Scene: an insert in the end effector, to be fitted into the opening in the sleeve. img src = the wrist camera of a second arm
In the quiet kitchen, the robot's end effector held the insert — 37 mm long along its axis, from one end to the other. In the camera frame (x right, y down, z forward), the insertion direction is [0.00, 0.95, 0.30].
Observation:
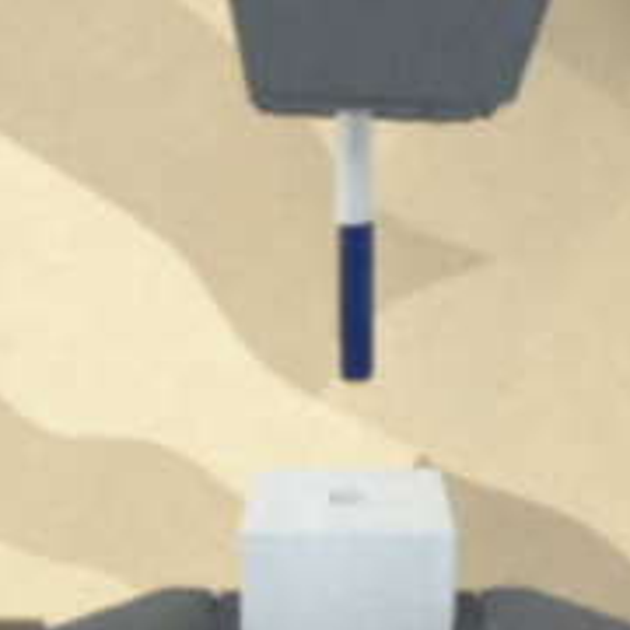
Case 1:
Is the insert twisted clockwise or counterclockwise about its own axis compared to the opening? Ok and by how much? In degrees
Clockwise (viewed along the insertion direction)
Unclear from this view: somewhere between 22° clockwise and 8° counterclockwise. A closer look or another angle would help.

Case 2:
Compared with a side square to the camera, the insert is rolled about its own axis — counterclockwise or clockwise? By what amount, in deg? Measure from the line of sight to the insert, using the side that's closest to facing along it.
Can't tell exactly from this view: probably between 16° clockwise and 13° counterclockwise. I'd look again from closer, or from another side.

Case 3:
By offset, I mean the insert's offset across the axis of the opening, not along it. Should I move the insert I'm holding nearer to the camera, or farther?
I should move it nearer.
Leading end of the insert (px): (357,376)
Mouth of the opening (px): (347,497)
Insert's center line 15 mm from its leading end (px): (355,179)
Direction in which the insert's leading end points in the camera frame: [0.01, 0.94, 0.33]
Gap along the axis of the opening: 9 mm
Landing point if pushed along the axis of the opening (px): (356,487)
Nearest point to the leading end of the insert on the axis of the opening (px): (347,383)
